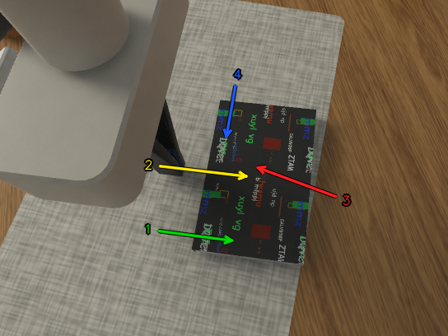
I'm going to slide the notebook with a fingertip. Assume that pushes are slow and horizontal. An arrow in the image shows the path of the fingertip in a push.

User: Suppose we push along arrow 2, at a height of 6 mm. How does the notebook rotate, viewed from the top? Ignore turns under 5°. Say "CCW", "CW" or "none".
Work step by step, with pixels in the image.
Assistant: The push goes from (160, 166) to (246, 176).
In the image, it goes mostly right.
The center of mass is at (258, 177).
The push's line passes through the center of mass.
Pushing right, through the center of mass, slides it with almost no turn.
Answer: none
